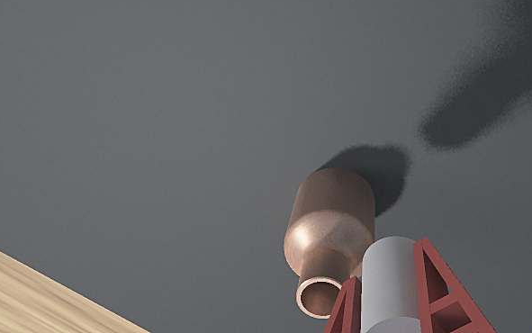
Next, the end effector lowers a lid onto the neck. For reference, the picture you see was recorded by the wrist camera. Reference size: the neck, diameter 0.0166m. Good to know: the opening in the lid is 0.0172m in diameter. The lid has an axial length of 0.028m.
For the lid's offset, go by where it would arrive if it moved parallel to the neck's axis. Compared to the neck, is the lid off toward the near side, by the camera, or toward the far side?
Toward the near side, 16.2 mm.
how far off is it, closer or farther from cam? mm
closer, 16.2 mm
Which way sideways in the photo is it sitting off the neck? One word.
right
